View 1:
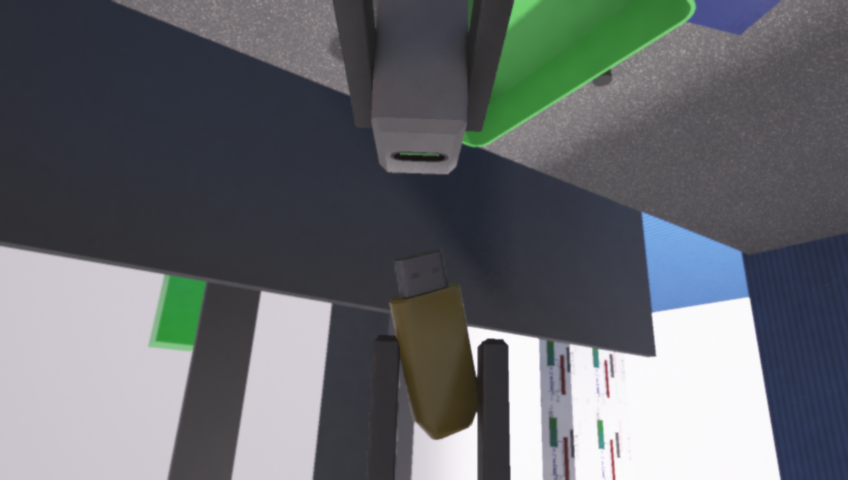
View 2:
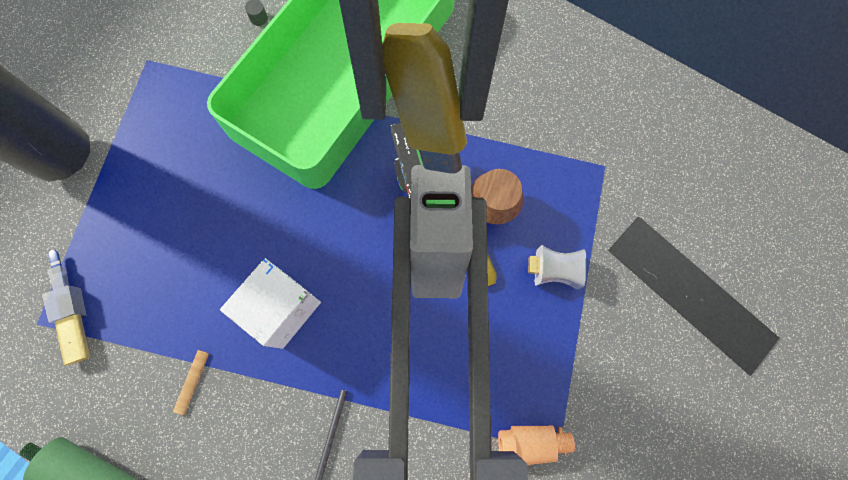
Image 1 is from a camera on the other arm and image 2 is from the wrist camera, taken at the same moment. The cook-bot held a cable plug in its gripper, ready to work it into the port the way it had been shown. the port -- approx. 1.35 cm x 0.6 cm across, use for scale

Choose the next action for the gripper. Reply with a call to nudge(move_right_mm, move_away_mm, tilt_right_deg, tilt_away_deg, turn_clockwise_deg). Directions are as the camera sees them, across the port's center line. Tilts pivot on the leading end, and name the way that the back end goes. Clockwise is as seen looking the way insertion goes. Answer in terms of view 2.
nudge(0.2, 1.6, 14, -14, -22)
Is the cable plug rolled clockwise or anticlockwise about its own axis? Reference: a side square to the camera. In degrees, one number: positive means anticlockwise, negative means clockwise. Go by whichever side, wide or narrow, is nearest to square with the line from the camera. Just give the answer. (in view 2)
-32
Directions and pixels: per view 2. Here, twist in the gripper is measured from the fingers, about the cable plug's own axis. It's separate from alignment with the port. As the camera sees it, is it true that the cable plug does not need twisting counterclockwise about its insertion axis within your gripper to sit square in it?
No
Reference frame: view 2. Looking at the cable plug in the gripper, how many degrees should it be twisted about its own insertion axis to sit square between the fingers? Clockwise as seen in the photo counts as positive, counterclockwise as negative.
-24°
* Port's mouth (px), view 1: (419, 157)
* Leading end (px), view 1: (417, 254)
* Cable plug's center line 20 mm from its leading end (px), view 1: (432, 332)
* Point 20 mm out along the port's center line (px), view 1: (417, 232)
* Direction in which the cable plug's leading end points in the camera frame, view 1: [-0.18, -0.98, -0.09]
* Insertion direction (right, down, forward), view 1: [0.03, -0.98, 0.18]
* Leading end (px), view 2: (442, 166)
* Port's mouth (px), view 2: (440, 200)
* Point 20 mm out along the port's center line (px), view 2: (443, 171)
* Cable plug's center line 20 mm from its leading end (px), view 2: (429, 114)
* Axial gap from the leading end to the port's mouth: 26 mm
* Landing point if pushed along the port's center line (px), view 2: (439, 204)
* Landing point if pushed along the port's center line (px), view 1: (420, 155)
